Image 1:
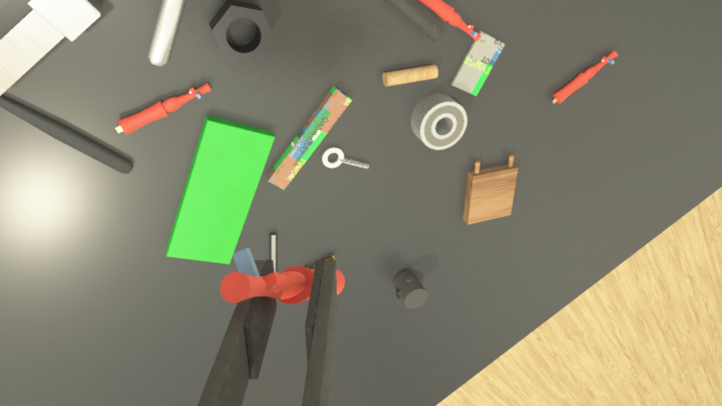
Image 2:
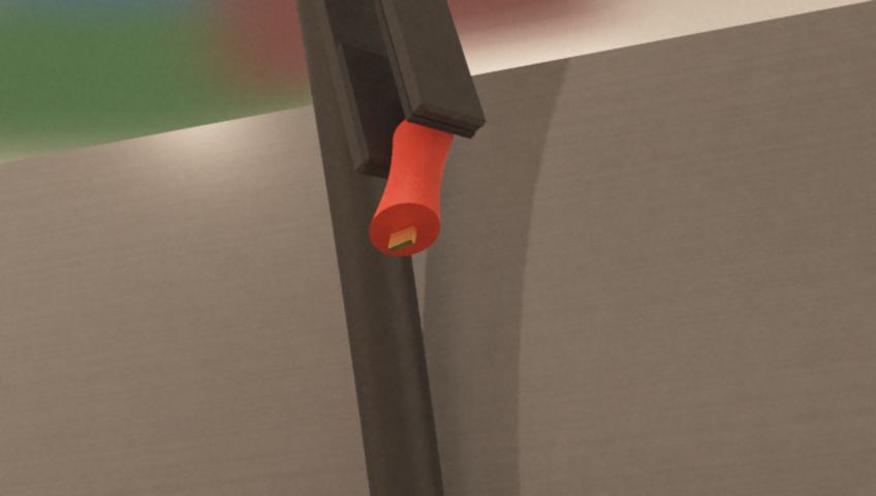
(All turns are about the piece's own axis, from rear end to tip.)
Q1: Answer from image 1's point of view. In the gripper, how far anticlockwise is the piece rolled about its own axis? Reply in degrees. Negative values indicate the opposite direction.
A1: +22.8
